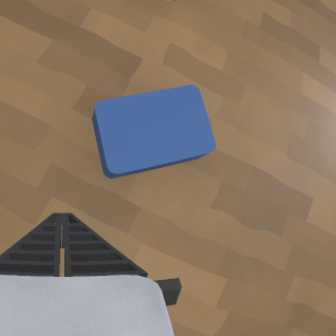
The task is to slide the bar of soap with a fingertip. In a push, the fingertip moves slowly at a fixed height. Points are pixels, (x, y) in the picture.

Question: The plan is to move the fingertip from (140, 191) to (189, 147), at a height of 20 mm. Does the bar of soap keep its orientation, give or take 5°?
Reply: No
